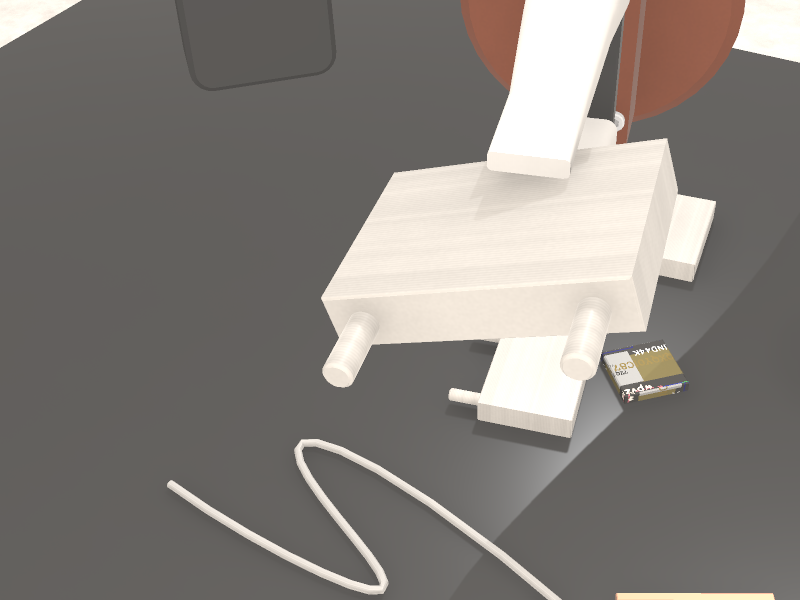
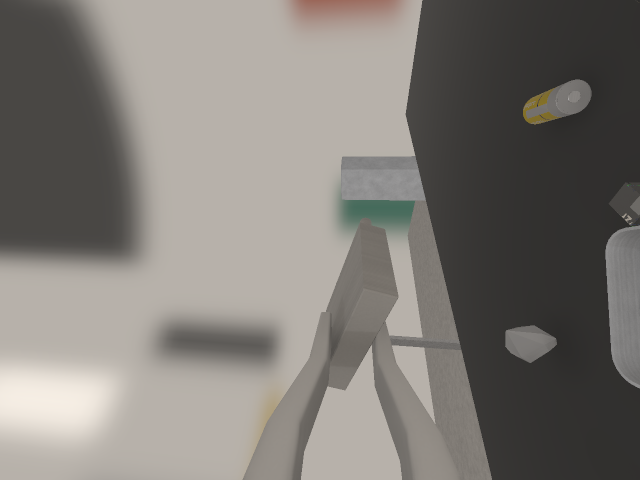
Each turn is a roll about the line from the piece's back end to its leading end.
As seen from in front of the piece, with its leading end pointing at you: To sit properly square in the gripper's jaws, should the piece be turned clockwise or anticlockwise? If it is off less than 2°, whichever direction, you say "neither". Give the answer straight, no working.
Clockwise
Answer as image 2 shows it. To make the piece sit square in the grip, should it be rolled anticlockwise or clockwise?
Anticlockwise
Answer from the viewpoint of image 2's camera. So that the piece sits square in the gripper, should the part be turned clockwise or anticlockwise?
Anticlockwise
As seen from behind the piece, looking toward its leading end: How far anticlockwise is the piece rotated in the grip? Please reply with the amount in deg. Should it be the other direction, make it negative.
-17
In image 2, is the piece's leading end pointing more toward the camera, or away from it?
Away
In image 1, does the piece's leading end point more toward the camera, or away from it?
Toward
